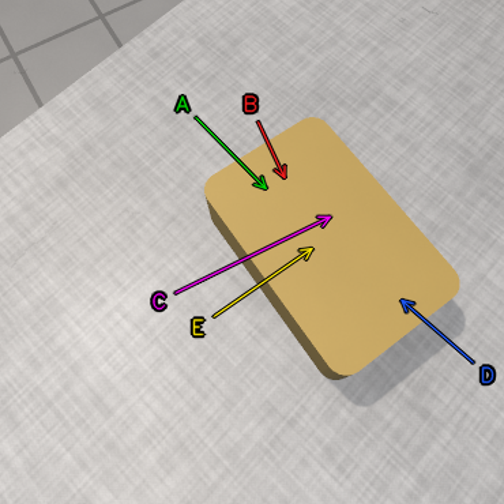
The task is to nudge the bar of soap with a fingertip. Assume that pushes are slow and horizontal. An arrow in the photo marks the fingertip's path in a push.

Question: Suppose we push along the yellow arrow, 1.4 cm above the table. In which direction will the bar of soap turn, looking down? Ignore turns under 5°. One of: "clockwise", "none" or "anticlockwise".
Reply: none
